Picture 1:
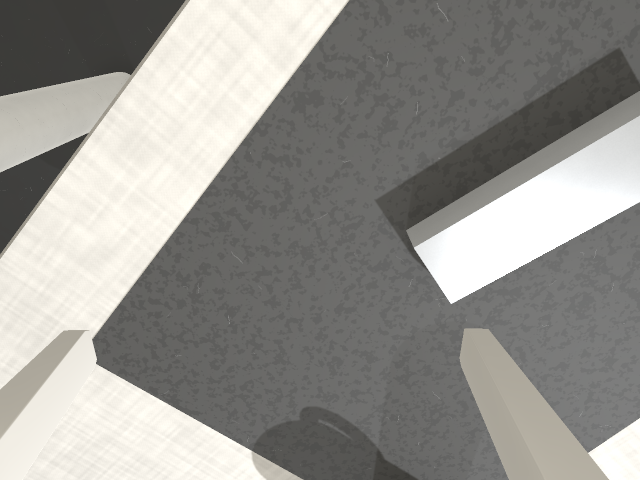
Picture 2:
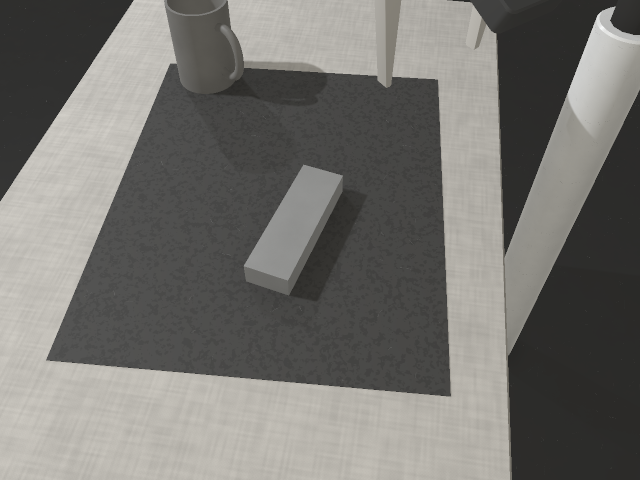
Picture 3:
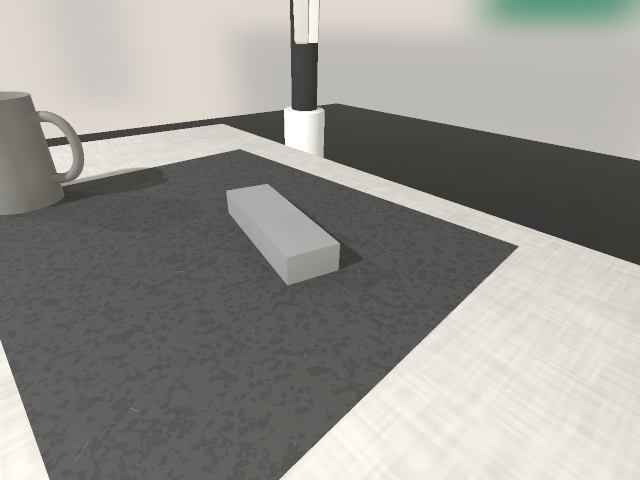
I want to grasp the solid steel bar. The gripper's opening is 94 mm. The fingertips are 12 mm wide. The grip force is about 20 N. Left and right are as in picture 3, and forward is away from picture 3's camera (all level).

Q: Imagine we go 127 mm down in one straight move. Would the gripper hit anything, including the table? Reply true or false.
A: false
